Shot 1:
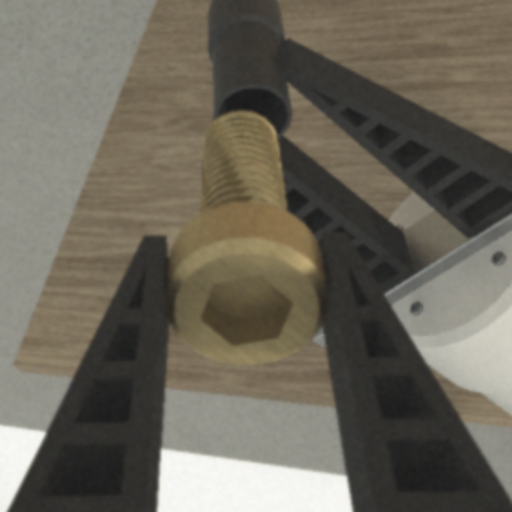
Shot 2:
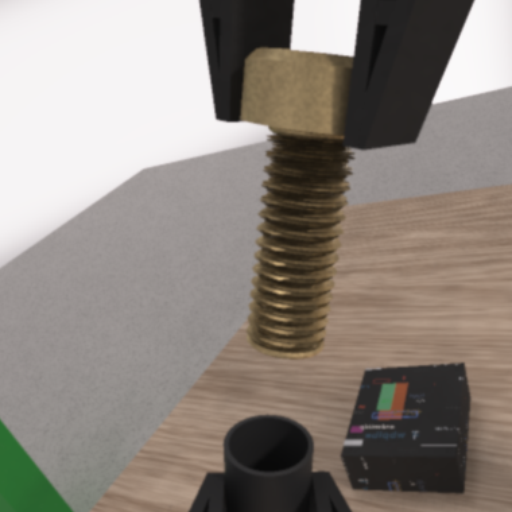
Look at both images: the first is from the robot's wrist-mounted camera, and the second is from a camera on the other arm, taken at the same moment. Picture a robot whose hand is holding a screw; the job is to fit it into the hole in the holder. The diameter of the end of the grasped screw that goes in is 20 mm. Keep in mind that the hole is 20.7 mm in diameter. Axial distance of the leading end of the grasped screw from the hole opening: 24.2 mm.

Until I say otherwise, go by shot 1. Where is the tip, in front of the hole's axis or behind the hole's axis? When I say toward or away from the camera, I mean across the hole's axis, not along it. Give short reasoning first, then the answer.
Shot 1: tip at (240, 142), hole at (252, 116)
Shot 2: tip at (284, 343), hole at (268, 443)
Let g be the gap along the axis, d the offset away from shot 1's camera, and s the offset to the right in shot 1
s ≈ -3.8 mm
In shot 1 it looks 6.5 mm out along the axis: 0.61 g + 0.8 d + 0.01 s = 6.5
In shot 2 it looks 24.8 mm out along the axis: 0.74 g - 0.51 d - 0.43 s = 24.8
Solving: g = 24.2 mm, d = -10.3 mm
So: in front
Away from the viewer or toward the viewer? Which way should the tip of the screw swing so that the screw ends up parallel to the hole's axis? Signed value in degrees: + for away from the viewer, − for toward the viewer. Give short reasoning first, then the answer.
If it were straight, the screw would be seen about 39° from end-on
It's seen about 30° from end-on
Its rear end leans 39 - 30 = 9° toward the viewer, so its tip points away from the viewer
So: -9
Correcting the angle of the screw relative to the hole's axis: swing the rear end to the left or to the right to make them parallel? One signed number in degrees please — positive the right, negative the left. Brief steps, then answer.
Tip at (240, 142)
50 mm back along its center line: (245, 265)
If it were straight, that would be at (249, 294)
The difference has a component of 2.5 px to the left
At about 4.86 px/mm, that's 2.5 / 4.86 = 0.5 mm
Its rear end leans asin(0.5 / 50) = 1° that way, so its tip points to the right
So: 1
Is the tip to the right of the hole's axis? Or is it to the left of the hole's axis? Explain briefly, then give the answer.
Tip at (240, 142), hole at (252, 116)
Gap along the axis ≈ 24.2 mm
Pushed straight in, it lands at (237, 89)
Its miss has a component of 13.0 px to the left
Scale that way ≈ 3.42 px/mm
Offset = 13.0 / 3.42 = 3.8 mm
So: left
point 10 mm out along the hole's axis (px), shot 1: (254, 137)
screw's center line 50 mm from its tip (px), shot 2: (313, 128)
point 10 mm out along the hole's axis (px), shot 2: (269, 413)
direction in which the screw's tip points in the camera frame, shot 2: [-0.10, 0.89, 0.43]
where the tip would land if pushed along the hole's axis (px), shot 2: (282, 418)
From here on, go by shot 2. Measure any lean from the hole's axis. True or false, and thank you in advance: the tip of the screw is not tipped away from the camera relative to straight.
True
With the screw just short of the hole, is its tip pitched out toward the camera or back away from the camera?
Out toward the camera
